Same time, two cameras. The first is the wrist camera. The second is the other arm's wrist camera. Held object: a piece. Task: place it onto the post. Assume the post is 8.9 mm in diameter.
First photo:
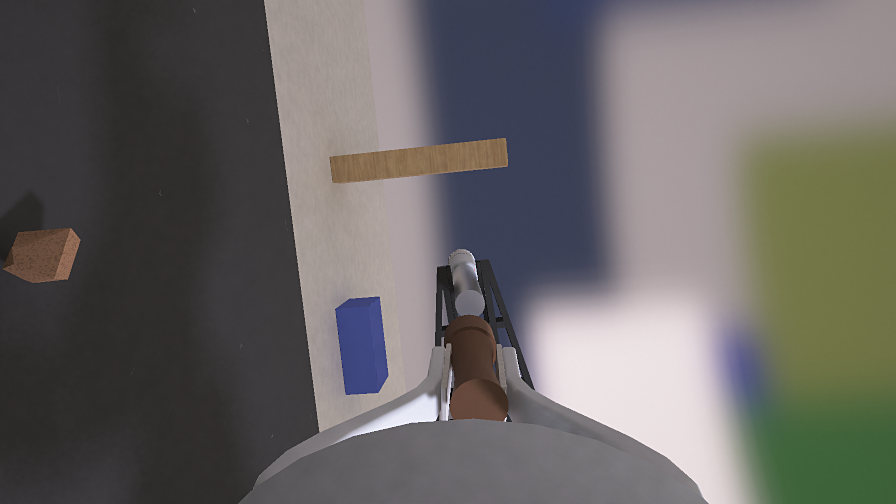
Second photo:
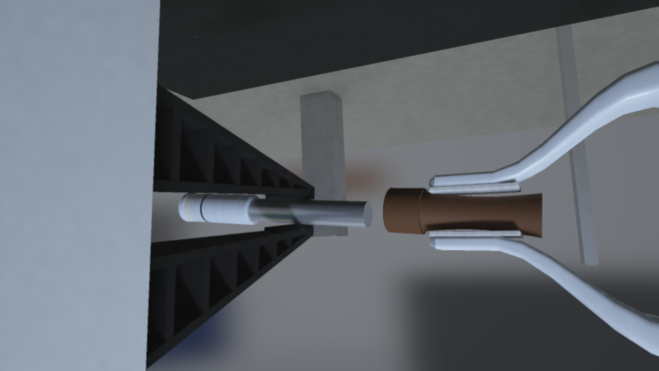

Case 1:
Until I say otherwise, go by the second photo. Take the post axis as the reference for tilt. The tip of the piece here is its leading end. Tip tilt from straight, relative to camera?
2° away from the camera.
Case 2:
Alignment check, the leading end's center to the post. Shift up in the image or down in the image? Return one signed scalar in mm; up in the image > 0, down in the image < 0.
-2
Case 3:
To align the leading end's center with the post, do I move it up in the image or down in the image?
Down
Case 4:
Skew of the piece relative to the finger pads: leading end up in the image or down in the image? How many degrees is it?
Up, 3 deg
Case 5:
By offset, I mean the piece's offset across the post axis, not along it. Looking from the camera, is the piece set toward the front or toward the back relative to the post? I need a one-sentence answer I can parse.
It is set toward the front.
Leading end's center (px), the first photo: [468, 338]
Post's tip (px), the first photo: [470, 304]
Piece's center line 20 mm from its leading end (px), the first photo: [472, 364]
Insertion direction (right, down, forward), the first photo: [-0.01, -0.14, 0.99]
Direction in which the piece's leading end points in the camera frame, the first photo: [-0.01, -0.17, 0.99]
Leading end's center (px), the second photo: [390, 210]
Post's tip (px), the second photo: [368, 214]
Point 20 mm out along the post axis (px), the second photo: [427, 216]
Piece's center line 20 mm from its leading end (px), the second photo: [455, 212]
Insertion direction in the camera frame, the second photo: [-0.91, -0.01, 0.42]
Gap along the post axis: 10 mm
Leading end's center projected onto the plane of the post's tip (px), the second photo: [360, 209]
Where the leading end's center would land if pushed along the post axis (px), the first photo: [467, 328]
